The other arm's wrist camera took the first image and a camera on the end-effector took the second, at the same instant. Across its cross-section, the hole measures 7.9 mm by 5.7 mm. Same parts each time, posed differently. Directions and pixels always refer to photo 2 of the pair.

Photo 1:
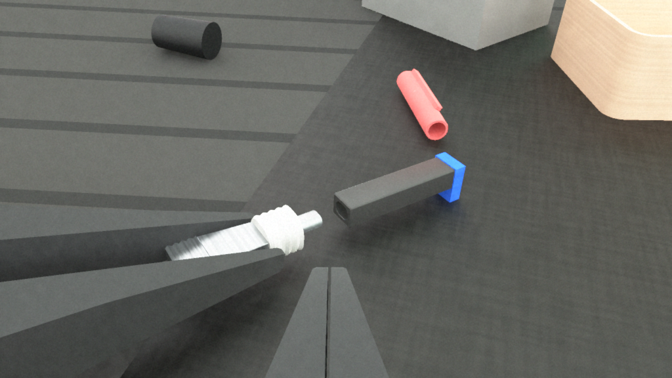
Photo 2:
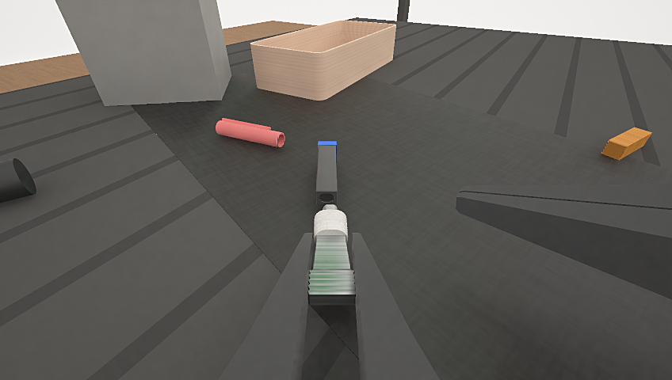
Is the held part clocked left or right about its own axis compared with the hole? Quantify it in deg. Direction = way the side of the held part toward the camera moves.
Right, 2 degrees
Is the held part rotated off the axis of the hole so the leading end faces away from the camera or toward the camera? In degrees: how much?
0 degrees
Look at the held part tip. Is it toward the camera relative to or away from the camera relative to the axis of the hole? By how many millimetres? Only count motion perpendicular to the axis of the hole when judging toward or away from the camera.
Toward, 3 mm

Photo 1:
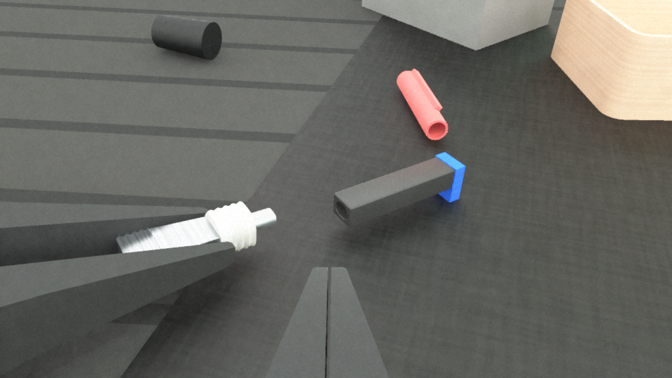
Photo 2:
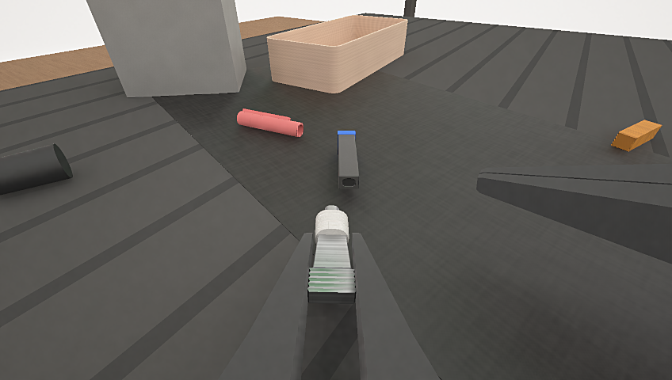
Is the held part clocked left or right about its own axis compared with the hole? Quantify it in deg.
Right, 3 degrees
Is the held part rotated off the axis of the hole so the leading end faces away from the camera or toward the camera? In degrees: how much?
Away, 3 degrees
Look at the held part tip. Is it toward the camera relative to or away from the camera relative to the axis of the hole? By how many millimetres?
Toward, 1 mm
